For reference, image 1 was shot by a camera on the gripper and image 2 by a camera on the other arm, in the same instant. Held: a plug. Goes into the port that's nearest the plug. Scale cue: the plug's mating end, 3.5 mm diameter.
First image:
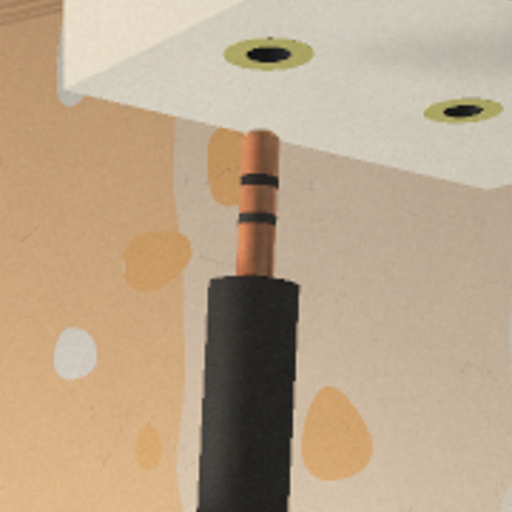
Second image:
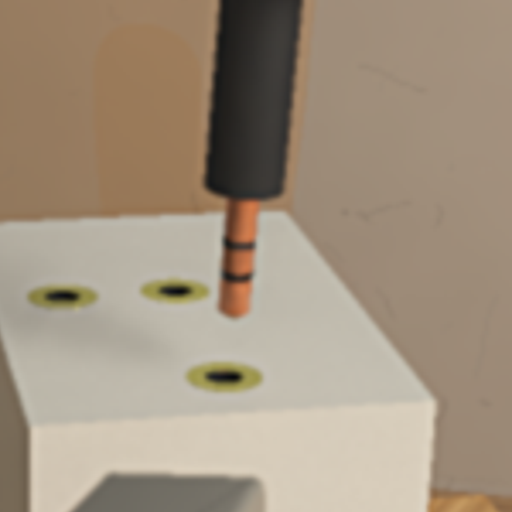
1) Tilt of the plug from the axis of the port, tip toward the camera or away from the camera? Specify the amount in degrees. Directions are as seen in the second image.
Away, 2°
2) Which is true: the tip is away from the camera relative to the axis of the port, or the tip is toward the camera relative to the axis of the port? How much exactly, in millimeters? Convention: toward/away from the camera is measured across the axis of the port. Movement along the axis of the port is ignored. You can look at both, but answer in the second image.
Toward, 0.2 mm
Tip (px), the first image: [261, 133]
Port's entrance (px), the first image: [268, 54]
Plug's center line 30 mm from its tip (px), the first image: [245, 457]
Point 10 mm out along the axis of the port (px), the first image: [268, 162]
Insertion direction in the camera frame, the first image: [0.00, -1.00, 0.03]
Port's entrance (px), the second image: [224, 377]
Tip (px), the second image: [233, 314]
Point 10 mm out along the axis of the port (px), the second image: [227, 288]
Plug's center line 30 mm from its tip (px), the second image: [257, 36]
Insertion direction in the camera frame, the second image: [-0.08, 0.90, 0.43]
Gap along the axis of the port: 7.2 mm
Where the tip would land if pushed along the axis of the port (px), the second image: [230, 377]
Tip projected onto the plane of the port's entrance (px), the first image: [261, 55]
